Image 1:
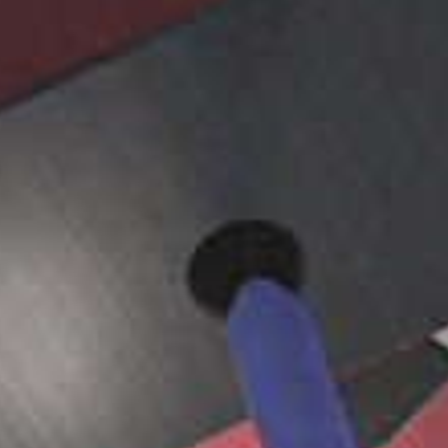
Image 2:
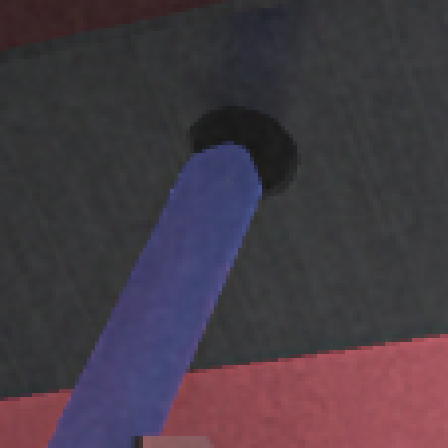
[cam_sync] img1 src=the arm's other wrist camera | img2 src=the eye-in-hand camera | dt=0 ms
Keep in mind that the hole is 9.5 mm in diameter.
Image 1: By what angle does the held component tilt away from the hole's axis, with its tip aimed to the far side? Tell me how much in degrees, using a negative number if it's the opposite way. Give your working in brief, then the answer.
Tip at [257, 295]
10 mm back along its center line: [281, 367]
If it were straight, that would be at [274, 361]
The difference has a component of 8.1 px to the far side
At about 9.8 px/mm, that's 8.1 / 9.8 = 0.8 mm
Its back end leans asin(0.8 / 10) = 5° that way, so its tip points to the near side
Answer: -5
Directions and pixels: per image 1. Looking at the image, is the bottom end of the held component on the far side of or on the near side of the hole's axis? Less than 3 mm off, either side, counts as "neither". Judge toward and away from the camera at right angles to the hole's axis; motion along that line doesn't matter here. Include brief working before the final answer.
Image 1: tip at [257, 295], hole at [247, 271]
Image 2: tip at [231, 161], hole at [241, 154]
Let g be the gap along the axis, d the offset away from image 1's camera, and s the offset to the right in image 1
s ≈ 0.3 mm
In image 1 it looks 2.2 mm out along the axis: 0.55 g + 0.84 d = 2.2
In image 2 it looks 0.8 mm out along the axis: 0.58 g - 0.76 d + 0.29 s = 0.8
Solving: g = 2.5 mm, d = 1.0 mm
Answer: neither
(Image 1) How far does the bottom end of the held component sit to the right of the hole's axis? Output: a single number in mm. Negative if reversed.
0.3
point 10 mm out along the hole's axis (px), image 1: [264, 335]
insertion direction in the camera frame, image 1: [-0.23, -0.52, 0.82]
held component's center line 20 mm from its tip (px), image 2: [178, 278]
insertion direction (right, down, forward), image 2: [0.23, -0.51, 0.83]
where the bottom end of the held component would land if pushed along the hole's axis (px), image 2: [236, 145]
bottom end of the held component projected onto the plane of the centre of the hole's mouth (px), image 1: [253, 279]
